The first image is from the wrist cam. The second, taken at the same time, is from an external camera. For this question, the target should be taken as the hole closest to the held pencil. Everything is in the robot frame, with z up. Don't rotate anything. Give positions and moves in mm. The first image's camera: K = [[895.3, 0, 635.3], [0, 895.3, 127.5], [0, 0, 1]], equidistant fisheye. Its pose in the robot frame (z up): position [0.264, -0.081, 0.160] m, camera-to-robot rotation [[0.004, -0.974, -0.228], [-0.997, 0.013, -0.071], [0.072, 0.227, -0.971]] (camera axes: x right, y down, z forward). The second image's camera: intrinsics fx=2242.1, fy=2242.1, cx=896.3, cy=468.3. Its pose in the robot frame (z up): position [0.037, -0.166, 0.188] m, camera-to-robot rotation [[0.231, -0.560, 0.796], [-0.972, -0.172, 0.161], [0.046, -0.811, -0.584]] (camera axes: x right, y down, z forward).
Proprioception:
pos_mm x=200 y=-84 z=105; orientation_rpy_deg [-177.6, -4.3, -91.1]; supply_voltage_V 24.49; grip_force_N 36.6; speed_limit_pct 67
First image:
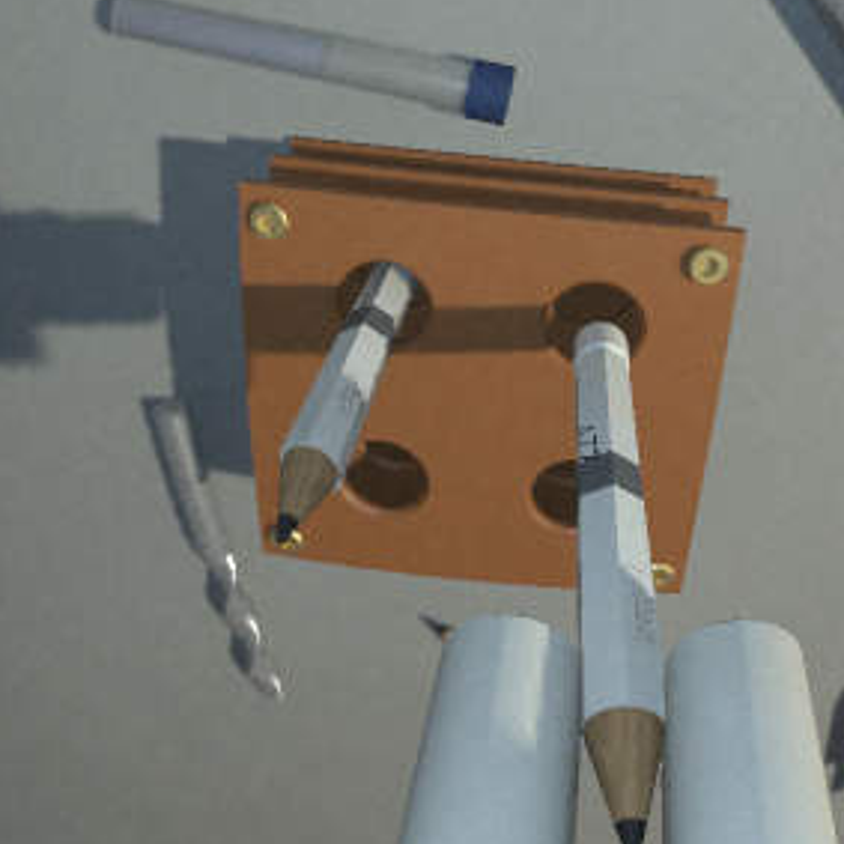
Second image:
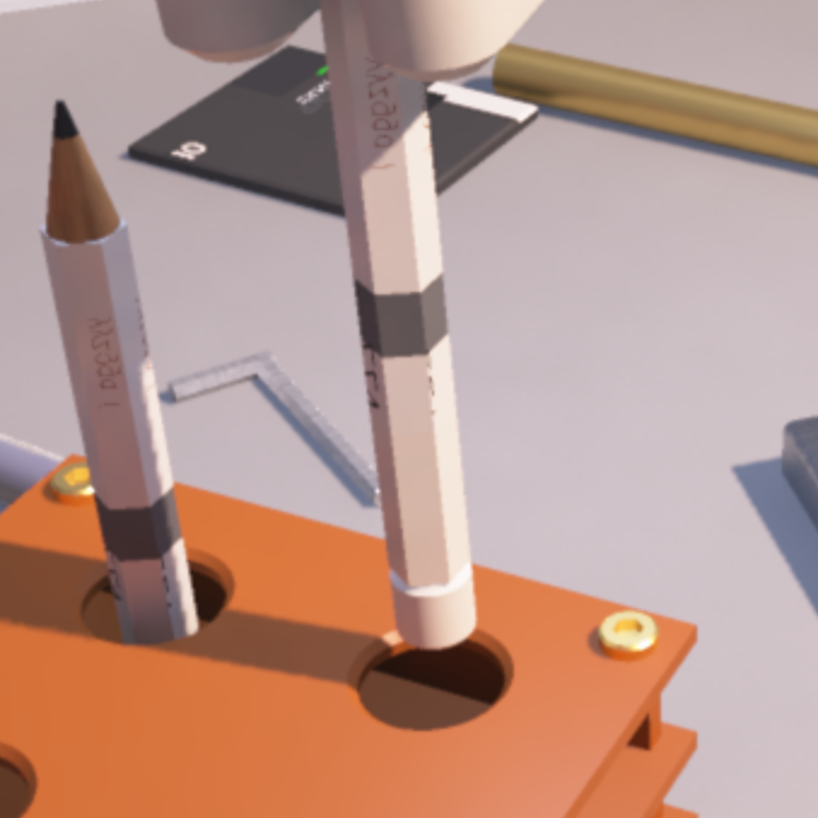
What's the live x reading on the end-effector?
200 mm
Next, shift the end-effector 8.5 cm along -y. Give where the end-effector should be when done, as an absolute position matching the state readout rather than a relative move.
x=200 y=-169 z=105
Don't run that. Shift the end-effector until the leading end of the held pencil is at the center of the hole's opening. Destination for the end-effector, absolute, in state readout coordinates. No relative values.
x=200 y=-83 z=99
